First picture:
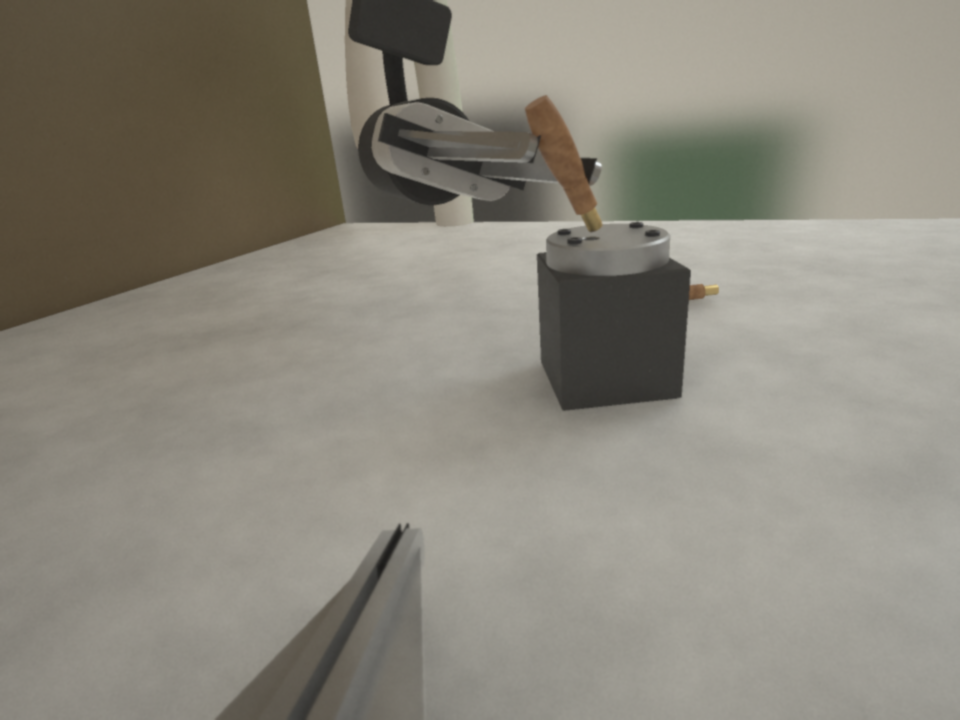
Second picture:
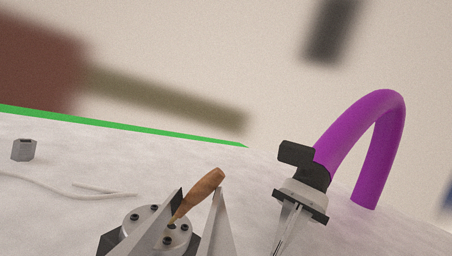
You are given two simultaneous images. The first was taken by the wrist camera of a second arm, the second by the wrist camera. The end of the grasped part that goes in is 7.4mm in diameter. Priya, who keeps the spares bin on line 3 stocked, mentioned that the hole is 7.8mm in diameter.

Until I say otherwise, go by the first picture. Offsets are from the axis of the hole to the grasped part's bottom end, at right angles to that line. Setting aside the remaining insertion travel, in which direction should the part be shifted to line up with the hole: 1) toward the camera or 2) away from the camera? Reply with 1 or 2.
1
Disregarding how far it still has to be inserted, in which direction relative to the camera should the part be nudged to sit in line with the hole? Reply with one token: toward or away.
toward
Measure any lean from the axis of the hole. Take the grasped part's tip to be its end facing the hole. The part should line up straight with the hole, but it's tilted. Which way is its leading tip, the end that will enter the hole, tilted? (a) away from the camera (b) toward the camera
a
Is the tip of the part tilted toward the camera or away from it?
away
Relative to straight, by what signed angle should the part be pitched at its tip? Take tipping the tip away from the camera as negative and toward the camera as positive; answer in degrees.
+17°
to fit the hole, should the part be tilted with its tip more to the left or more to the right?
left
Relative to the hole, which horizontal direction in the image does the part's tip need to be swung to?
Left
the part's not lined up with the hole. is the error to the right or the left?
to the right
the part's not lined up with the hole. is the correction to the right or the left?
to the left
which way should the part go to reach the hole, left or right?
left
